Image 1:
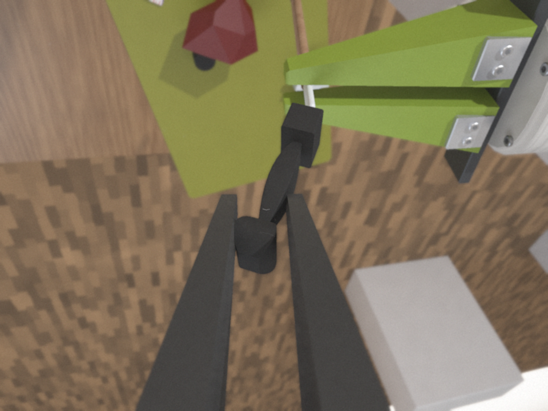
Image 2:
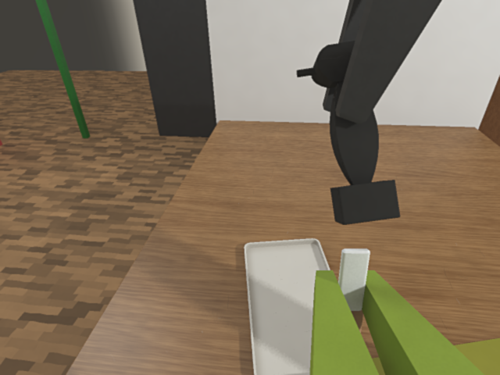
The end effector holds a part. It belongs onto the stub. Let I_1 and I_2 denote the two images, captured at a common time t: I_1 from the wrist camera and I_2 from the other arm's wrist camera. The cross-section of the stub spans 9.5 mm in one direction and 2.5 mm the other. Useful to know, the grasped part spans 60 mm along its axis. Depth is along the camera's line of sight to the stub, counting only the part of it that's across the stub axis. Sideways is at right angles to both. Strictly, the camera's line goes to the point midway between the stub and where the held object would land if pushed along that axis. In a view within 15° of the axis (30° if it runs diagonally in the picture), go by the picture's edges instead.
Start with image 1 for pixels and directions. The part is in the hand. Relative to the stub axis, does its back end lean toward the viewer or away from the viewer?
Away

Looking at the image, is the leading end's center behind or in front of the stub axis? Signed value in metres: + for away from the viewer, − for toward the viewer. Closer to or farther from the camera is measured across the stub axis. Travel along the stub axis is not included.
-0.0036

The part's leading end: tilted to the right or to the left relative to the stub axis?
Right
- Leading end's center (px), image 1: (306, 124)
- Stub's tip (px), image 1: (311, 115)
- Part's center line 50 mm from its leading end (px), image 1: (260, 236)
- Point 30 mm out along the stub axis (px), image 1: (318, 167)
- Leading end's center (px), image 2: (366, 219)
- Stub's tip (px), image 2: (356, 249)
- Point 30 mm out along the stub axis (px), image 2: (367, 164)
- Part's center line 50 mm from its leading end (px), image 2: (344, 74)
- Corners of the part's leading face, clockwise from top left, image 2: (334, 221), (386, 214), (401, 217), (342, 225)
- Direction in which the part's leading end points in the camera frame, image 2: [0.14, 0.99, -0.01]
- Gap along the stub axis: 0.0099 m
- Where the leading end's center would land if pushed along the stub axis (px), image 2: (362, 245)
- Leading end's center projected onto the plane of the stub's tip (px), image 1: (304, 108)
